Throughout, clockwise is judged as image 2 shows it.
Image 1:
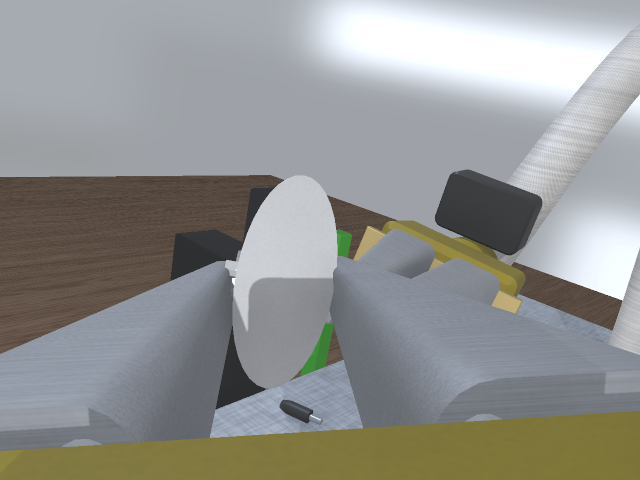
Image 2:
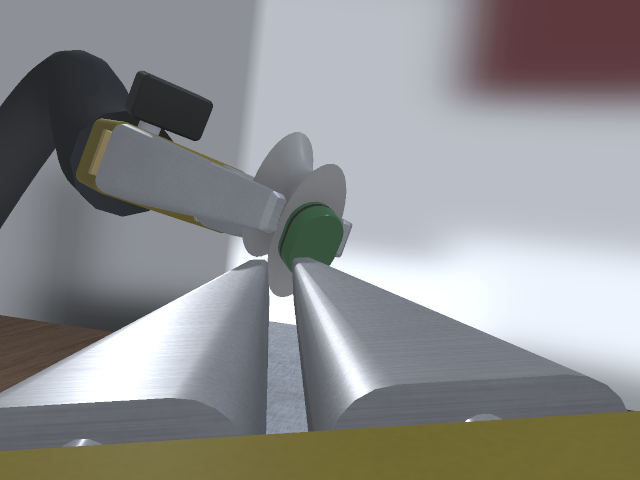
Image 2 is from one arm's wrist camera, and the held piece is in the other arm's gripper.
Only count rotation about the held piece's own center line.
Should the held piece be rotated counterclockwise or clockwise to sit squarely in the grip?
clockwise
